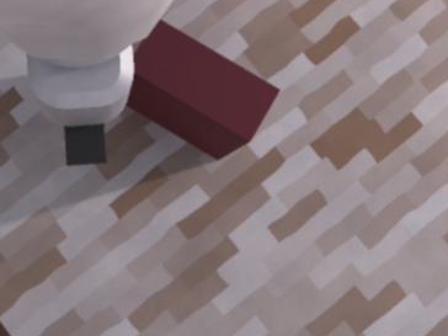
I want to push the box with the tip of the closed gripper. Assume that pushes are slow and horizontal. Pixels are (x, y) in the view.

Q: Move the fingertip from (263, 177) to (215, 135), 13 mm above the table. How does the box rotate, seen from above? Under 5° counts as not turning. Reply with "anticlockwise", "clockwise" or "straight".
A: straight
